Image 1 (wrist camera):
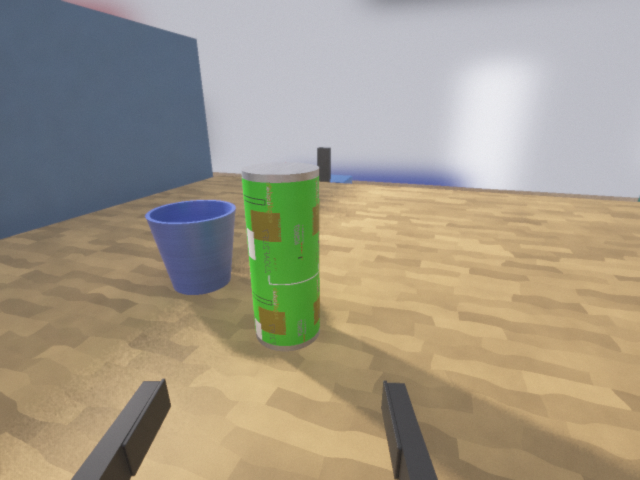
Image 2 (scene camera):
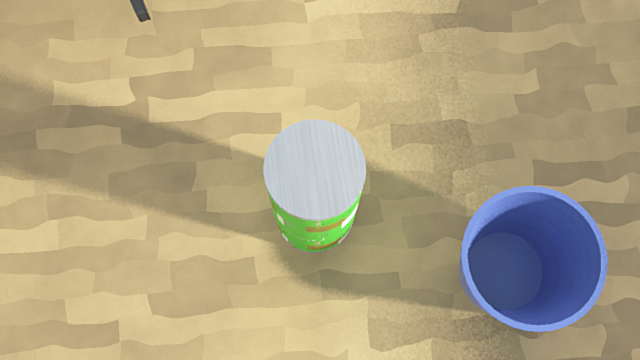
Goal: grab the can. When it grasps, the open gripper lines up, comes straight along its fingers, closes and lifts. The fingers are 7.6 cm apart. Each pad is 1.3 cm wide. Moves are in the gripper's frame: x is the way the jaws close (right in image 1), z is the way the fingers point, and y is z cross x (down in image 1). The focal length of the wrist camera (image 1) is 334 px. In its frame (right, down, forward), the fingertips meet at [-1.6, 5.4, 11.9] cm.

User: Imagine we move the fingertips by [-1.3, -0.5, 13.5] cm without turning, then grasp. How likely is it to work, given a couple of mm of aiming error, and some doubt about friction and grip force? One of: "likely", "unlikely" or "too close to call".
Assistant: likely
